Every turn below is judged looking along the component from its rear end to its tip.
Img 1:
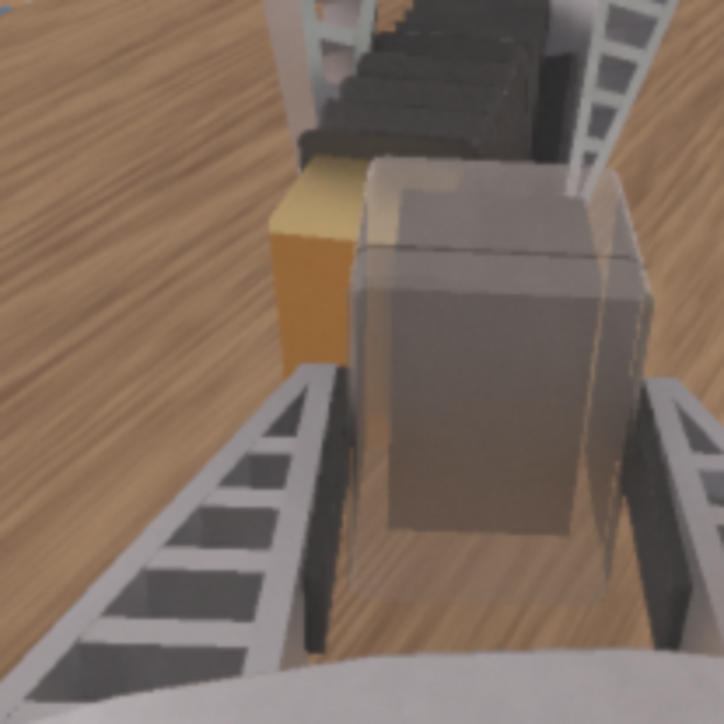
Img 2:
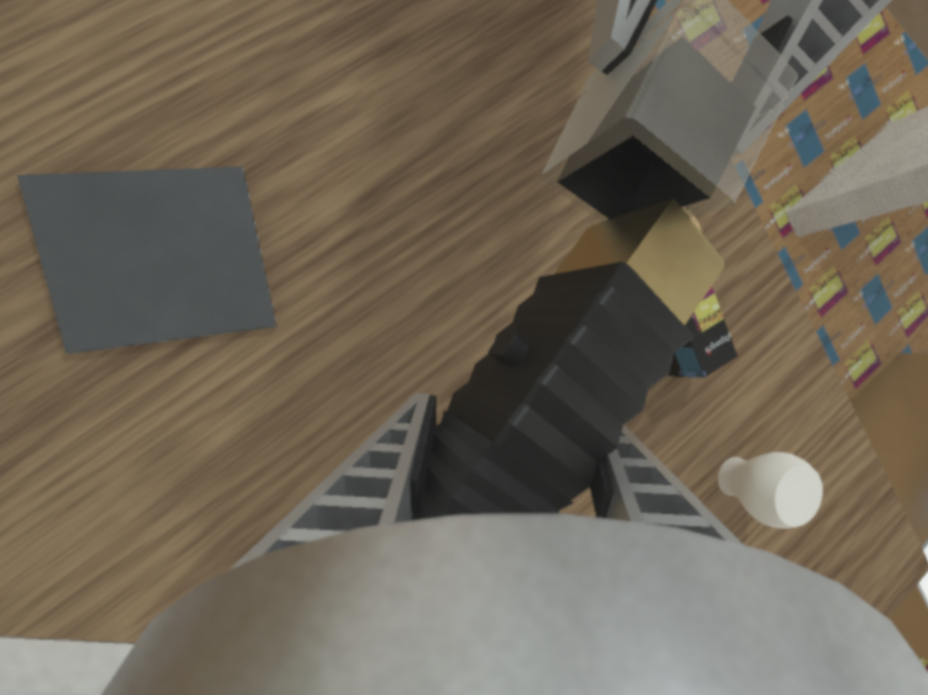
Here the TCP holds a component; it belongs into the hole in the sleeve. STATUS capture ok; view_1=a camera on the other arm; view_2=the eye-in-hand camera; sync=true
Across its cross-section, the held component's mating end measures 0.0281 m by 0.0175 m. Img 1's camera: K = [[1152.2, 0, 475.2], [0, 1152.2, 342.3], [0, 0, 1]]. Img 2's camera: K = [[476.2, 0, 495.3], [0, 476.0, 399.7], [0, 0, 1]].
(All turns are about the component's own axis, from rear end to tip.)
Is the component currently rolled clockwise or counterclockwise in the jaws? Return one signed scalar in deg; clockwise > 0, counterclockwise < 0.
24
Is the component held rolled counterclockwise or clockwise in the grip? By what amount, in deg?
clockwise, 24°
